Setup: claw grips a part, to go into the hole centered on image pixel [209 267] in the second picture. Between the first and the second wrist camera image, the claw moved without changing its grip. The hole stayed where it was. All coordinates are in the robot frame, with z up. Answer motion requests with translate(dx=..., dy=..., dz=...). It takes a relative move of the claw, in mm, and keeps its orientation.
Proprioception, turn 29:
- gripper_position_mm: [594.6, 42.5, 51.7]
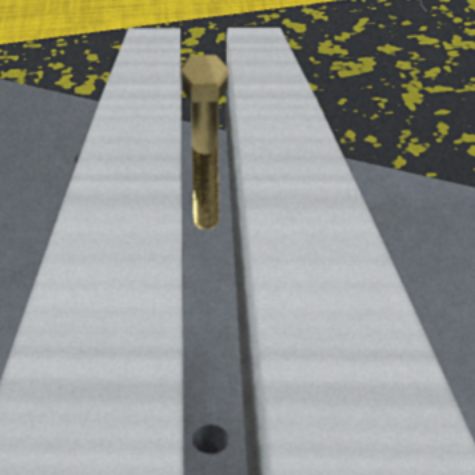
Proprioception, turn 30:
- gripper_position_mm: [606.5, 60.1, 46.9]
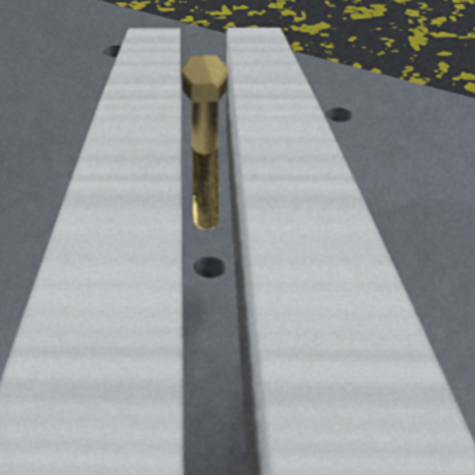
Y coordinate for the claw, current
60.1 mm
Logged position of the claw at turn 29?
[594.6, 42.5, 51.7]
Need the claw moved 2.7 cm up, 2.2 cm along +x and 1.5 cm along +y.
translate(dx=22.0, dy=15.0, dz=27.0)
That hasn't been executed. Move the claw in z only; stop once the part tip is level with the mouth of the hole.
translate(dx=0.0, dy=0.0, dz=-6.5)
